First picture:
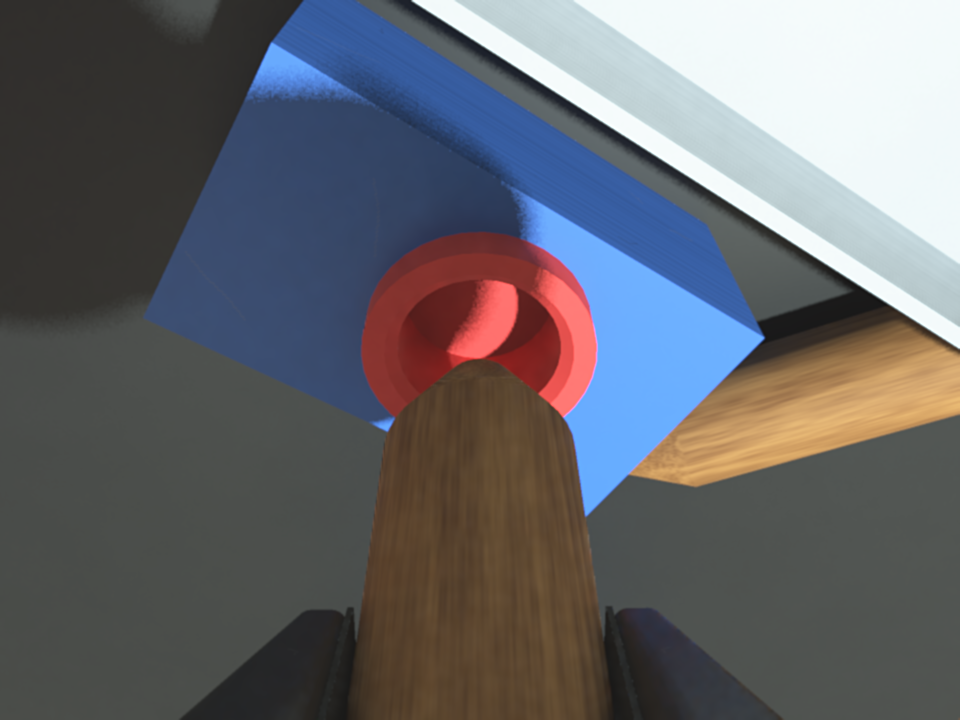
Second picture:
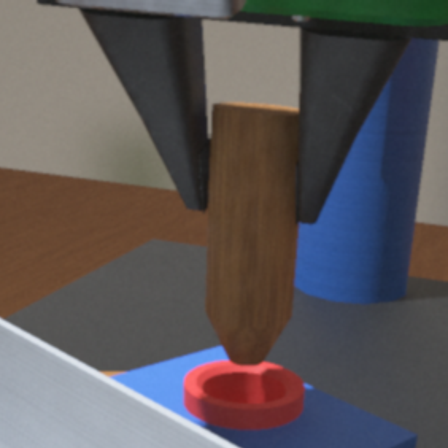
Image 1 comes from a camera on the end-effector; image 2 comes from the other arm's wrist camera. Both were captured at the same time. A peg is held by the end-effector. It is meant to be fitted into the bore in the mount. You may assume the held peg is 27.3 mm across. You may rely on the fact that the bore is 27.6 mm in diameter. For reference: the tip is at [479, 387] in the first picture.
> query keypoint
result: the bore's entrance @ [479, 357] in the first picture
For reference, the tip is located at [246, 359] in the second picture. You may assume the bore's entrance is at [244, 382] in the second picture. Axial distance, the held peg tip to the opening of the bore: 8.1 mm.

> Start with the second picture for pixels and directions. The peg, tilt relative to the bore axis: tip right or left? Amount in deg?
0 degrees

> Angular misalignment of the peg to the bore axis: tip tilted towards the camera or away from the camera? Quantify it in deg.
0 degrees
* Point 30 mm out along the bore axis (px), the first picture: [479, 484]
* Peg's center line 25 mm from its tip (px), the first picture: [479, 500]
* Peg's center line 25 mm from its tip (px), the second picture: [250, 284]
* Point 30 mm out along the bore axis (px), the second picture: [249, 294]
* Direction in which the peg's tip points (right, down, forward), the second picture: [-0.08, 0.91, 0.40]
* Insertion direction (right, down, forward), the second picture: [-0.08, 0.91, 0.40]
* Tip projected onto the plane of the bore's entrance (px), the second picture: [244, 382]
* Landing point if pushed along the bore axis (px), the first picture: [479, 357]
